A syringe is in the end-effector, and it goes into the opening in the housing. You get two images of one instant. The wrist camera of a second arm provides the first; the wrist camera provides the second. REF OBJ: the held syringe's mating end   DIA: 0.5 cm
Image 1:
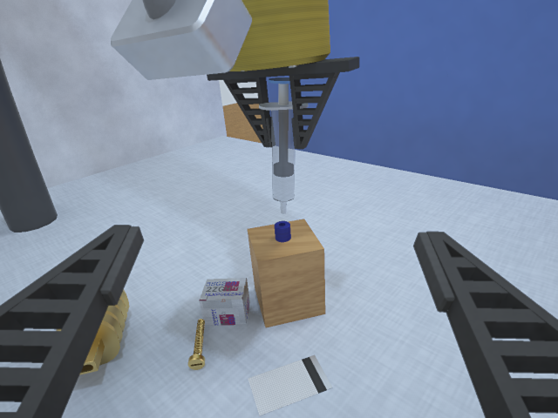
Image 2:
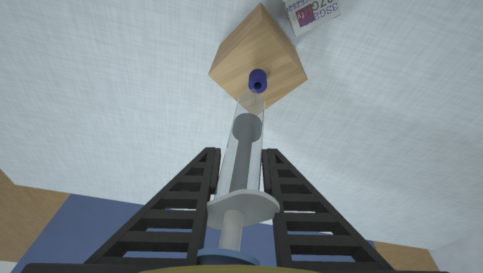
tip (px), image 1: (283, 212)
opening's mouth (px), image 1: (282, 224)
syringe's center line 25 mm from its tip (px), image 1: (283, 181)
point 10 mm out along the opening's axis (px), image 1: (281, 212)
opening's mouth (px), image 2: (257, 85)
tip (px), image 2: (252, 91)
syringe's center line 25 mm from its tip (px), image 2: (249, 117)
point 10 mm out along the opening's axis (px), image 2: (257, 93)
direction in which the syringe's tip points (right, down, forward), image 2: [0.12, -0.68, 0.72]
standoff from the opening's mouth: 11.5 mm
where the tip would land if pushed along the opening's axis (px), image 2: (253, 82)
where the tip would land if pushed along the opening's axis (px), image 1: (284, 226)
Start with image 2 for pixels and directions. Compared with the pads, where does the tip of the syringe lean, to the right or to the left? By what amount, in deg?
6° right
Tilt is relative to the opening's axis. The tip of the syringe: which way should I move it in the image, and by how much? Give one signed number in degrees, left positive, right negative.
4°
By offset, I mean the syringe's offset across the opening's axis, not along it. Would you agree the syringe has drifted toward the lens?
Yes
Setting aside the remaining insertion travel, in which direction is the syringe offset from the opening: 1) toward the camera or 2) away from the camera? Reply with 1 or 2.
1
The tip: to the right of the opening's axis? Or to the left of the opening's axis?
left
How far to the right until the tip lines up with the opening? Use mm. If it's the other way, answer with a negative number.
3.0
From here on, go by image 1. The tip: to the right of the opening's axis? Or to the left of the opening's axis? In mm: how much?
1.6 mm right
